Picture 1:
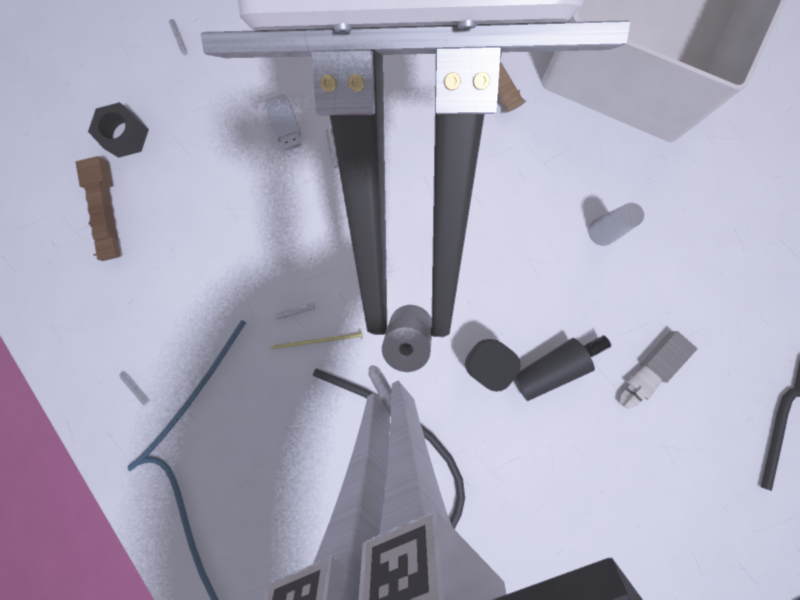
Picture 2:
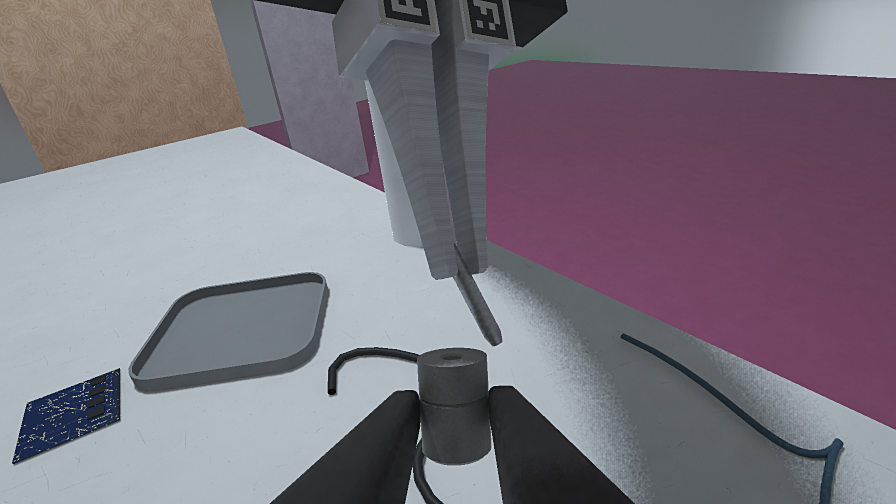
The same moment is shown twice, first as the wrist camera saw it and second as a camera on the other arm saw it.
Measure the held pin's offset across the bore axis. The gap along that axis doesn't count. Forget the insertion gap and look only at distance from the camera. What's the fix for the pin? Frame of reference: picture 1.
Move it toward the camera.
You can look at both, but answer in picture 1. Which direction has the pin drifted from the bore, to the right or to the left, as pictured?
It has drifted to the left.
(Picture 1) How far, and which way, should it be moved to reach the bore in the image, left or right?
10.0 mm right
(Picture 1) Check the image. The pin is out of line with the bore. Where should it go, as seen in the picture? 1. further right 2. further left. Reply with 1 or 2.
1
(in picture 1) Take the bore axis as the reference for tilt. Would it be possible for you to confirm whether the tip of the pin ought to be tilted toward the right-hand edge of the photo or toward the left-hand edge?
It ought to be tilted toward the right-hand edge.
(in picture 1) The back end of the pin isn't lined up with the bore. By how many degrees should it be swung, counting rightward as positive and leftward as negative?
-24°
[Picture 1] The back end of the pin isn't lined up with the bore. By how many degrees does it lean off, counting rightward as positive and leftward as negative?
+24°
